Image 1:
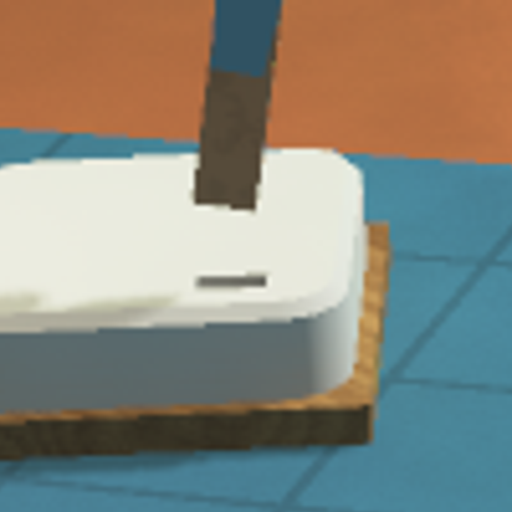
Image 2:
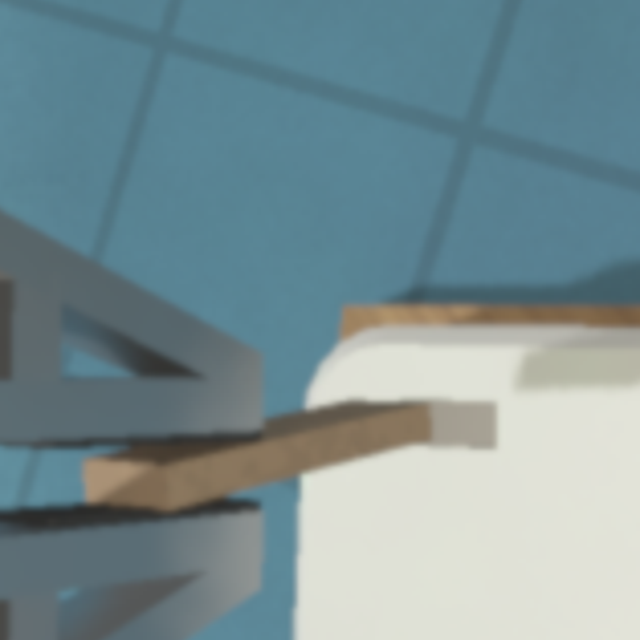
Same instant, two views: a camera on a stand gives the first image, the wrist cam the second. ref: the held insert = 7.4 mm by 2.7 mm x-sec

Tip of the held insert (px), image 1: (224, 204)
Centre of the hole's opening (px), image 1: (230, 282)
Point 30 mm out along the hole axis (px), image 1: (209, 30)
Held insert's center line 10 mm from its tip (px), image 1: (235, 117)
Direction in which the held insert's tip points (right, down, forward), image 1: [-0.13, 0.88, 0.45]
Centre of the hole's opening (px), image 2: (446, 423)
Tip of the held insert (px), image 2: (390, 419)
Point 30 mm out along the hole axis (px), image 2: (239, 416)
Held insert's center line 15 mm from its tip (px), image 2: (248, 453)
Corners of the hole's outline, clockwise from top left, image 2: (398, 398), (498, 401), (496, 450), (396, 445)
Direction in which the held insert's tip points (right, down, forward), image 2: [0.68, -0.09, 0.73]
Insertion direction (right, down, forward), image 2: [0.53, 0.08, 0.85]
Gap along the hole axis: 10 mm
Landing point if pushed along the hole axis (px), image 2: (446, 421)
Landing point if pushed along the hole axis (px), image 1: (230, 282)
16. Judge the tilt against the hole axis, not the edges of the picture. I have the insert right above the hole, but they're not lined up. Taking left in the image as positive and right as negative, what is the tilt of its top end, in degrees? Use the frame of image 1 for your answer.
-12.2°
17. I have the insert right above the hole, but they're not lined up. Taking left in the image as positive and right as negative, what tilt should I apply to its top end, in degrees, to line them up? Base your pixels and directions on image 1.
12.2°
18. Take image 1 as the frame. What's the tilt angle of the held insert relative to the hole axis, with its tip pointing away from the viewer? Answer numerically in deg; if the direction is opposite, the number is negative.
-9.1
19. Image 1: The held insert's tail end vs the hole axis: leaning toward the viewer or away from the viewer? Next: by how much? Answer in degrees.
9.1 deg away
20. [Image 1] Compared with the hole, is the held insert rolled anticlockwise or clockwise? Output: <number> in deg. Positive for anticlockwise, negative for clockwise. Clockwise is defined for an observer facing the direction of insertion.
0.6
